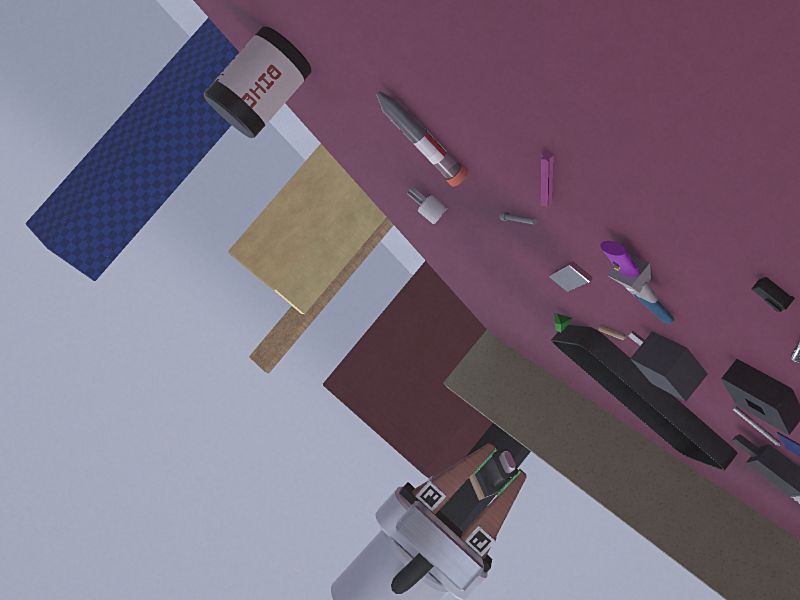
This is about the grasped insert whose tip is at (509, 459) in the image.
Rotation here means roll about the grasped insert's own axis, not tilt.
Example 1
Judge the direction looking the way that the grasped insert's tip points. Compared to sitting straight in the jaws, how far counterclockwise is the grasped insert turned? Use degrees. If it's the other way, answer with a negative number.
26.7
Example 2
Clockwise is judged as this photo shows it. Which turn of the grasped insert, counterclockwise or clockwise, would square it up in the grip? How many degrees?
26.7° counterclockwise
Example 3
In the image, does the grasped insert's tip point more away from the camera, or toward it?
Toward
